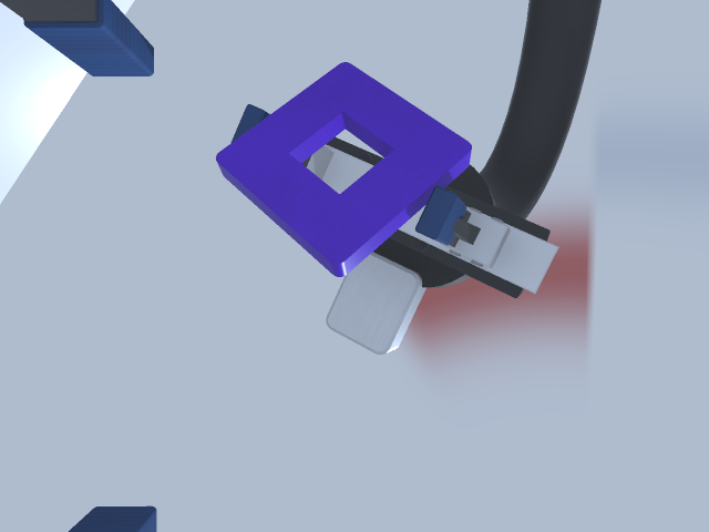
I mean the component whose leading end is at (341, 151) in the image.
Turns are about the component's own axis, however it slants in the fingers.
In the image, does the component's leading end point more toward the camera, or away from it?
toward

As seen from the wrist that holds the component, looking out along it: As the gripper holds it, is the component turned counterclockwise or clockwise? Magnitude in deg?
15 degrees counterclockwise

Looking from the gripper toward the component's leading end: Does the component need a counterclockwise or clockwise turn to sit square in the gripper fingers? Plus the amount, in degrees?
15 degrees clockwise
